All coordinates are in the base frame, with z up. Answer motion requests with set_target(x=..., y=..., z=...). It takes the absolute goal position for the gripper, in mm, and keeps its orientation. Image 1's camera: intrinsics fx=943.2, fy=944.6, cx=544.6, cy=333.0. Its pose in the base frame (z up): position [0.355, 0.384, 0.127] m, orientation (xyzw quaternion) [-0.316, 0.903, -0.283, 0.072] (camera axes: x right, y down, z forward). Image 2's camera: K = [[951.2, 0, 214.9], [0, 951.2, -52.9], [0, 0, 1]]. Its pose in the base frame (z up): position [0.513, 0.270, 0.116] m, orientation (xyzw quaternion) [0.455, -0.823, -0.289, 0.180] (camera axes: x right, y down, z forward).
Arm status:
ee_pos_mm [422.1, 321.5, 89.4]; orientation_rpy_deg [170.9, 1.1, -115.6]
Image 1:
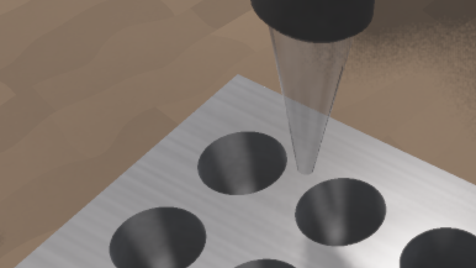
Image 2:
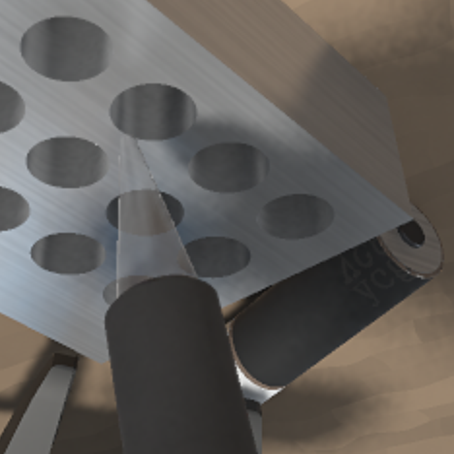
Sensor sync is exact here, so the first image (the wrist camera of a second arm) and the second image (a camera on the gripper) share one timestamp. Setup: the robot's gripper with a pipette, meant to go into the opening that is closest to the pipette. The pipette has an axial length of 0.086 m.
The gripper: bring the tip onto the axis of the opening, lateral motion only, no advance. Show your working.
Now at [422.1, 321.5, 89.4]
Move by [-3.9, -1.4, 0.0]
x: 422.1 - 3.9 = 418.2
y: 321.5 - 1.4 = 320.1
z: 89.4 + 0.0 = 89.4
Final answer: set_target(x=418.2, y=320.1, z=89.4)
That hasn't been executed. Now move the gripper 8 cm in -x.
set_target(x=342.1, y=321.5, z=89.4)
